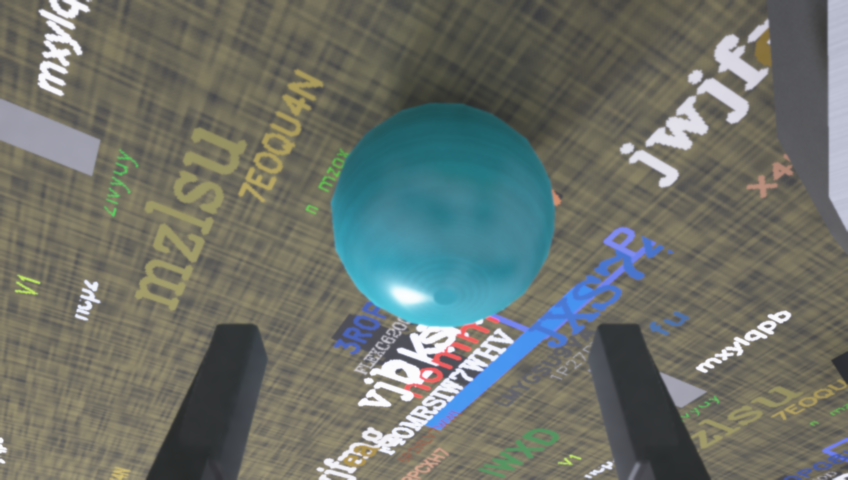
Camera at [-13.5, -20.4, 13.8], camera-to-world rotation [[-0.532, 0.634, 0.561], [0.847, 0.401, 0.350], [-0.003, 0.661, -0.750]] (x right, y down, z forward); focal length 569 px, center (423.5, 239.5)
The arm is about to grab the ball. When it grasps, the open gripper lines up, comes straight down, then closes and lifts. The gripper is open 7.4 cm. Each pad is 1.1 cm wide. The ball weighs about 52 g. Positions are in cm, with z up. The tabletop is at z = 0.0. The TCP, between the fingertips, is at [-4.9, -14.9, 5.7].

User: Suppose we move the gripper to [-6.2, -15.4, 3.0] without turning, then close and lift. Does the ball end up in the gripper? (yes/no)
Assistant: yes

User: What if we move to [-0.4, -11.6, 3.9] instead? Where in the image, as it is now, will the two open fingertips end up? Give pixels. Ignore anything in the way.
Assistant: [323, 409] and [558, 409]
